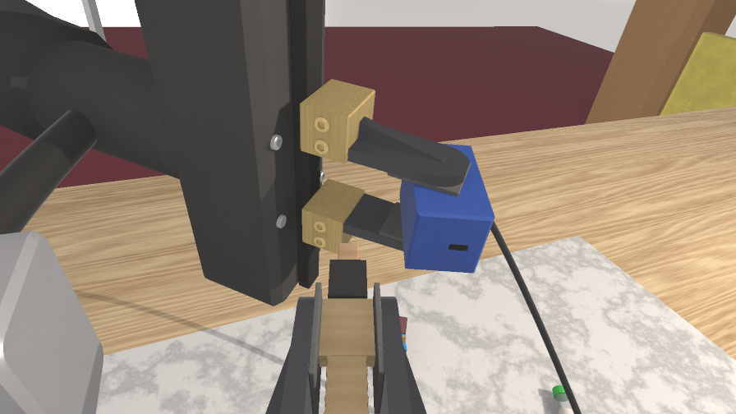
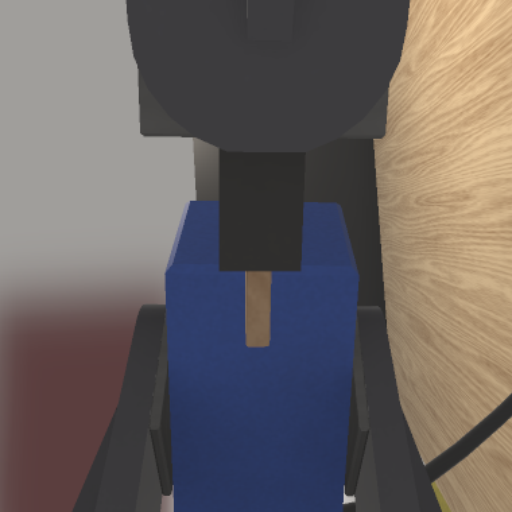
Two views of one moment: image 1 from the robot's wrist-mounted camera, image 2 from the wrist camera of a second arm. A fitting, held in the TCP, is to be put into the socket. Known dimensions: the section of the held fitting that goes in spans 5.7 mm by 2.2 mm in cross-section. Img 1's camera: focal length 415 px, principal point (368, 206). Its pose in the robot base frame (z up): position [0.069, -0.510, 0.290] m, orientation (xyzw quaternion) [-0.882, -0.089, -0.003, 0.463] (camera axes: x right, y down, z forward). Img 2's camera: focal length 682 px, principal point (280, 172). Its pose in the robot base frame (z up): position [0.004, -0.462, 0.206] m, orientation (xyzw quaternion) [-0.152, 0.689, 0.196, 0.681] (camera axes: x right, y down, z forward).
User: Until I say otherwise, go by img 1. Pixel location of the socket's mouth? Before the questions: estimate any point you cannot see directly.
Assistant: (458, 247)
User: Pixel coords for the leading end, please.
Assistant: (348, 245)
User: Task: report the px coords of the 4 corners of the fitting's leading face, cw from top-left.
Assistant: (338, 242), (358, 243), (357, 248), (338, 248)
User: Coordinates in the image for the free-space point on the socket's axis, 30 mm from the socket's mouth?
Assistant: (476, 332)
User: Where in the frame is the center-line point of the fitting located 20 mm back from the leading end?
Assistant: (347, 300)
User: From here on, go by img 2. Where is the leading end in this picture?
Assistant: (256, 331)
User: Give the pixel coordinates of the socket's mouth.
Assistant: (264, 220)
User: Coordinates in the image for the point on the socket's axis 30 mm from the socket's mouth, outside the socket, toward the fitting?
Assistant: (268, 10)
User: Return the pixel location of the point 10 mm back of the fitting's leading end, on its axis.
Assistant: (258, 236)
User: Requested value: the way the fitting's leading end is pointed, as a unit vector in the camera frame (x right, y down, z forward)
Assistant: [-0.03, 0.95, 0.30]
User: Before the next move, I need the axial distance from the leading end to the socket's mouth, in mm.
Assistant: 3
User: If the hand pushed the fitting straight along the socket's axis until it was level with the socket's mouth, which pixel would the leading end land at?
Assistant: (256, 358)
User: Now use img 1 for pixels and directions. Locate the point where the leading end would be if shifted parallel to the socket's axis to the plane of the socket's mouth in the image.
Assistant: (348, 238)
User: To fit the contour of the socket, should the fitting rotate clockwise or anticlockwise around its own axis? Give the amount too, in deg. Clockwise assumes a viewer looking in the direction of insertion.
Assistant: 3 deg clockwise
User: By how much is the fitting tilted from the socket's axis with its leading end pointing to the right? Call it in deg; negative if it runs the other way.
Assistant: -2
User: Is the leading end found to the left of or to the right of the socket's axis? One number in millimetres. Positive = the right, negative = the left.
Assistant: -33
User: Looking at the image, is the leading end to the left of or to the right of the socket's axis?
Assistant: left
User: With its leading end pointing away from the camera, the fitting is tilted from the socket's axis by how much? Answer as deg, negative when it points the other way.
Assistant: -1
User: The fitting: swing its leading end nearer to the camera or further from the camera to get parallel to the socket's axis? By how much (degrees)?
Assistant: 1 deg further
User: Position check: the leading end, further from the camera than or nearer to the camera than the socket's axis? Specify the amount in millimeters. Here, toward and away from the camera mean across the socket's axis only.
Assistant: 7 mm nearer
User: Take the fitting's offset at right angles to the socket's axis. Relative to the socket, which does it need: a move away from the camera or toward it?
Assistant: away
